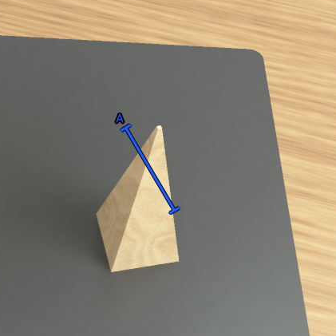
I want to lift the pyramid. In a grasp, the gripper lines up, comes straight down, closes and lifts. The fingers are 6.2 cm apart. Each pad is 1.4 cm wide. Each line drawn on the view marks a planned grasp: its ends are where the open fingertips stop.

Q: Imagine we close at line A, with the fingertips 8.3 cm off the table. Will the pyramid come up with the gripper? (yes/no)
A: yes
